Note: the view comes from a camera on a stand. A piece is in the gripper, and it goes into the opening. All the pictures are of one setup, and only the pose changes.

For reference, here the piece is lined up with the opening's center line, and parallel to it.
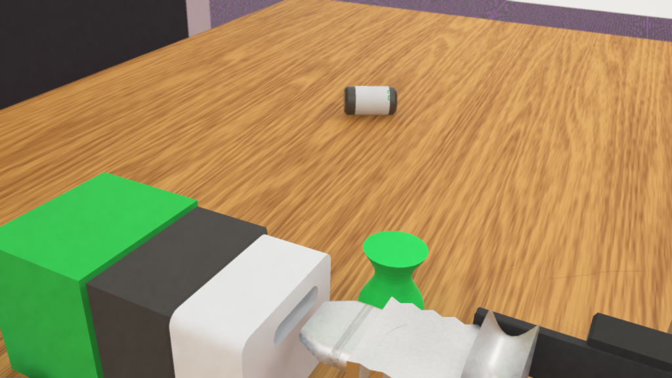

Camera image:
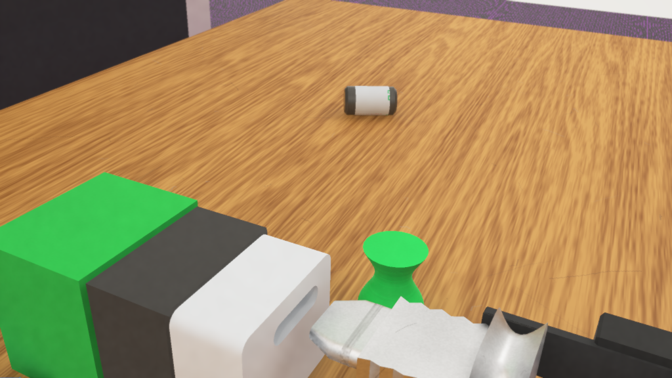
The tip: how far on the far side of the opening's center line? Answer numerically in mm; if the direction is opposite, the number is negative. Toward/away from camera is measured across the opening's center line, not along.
3
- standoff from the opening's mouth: 8 mm

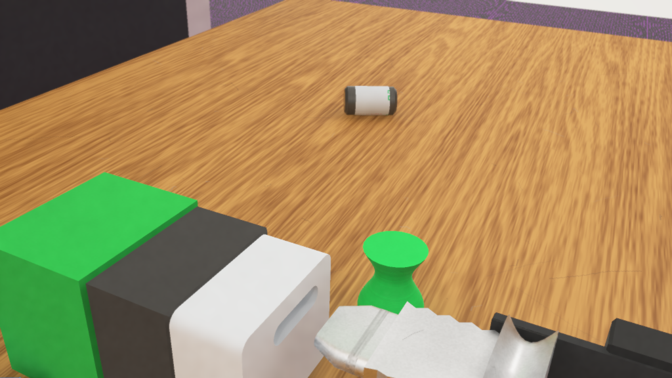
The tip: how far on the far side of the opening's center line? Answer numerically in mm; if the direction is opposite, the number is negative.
0
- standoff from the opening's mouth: 11 mm

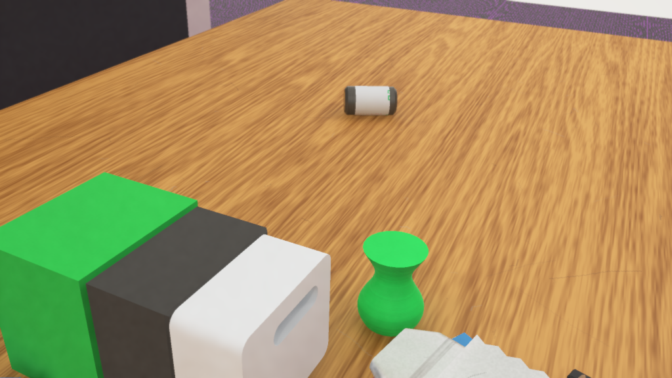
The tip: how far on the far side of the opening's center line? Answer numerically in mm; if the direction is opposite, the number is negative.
0
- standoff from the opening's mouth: 32 mm

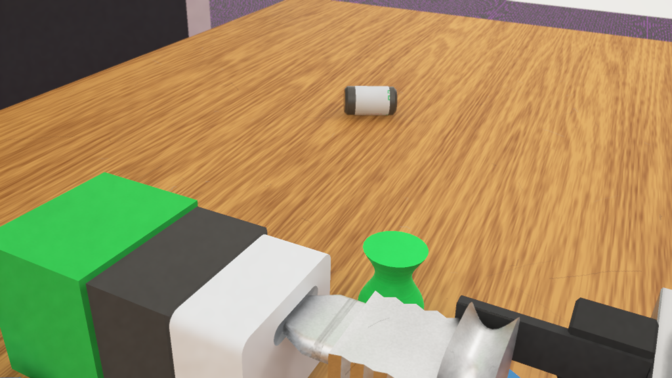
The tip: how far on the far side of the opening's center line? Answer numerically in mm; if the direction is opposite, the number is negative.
0
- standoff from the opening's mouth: 0 mm

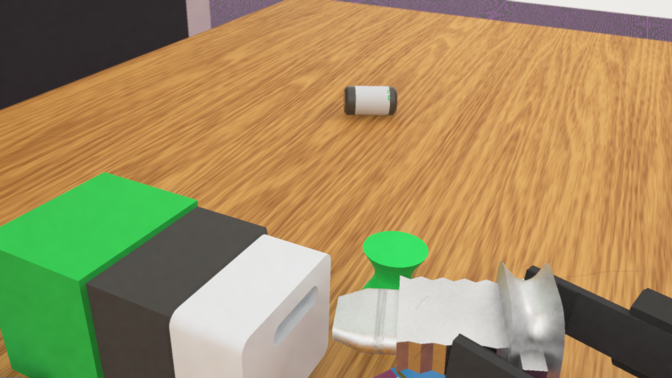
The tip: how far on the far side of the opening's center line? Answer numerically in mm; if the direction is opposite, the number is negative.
2
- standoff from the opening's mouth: 12 mm

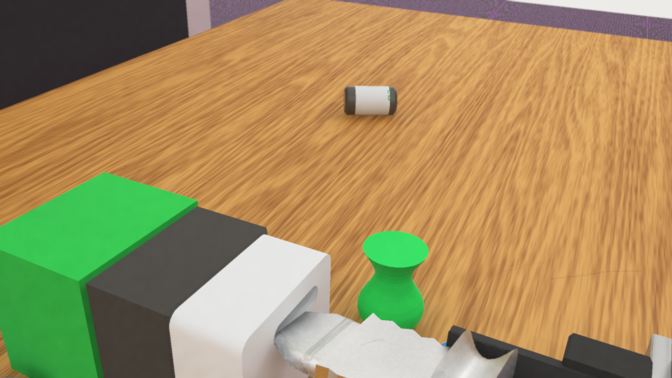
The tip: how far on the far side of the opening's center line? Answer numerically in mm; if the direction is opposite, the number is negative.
-3
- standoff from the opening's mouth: 1 mm

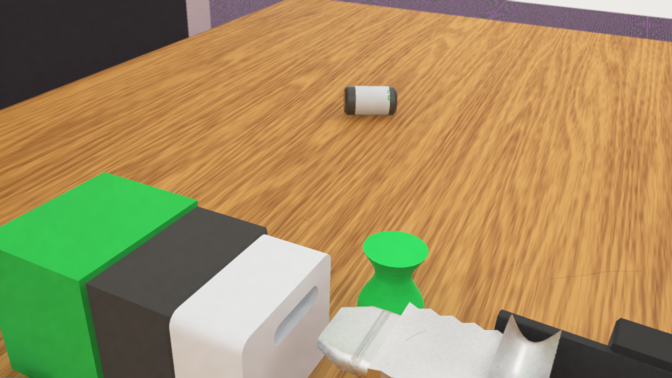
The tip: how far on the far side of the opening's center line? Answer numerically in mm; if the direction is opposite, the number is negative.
0
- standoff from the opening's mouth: 12 mm
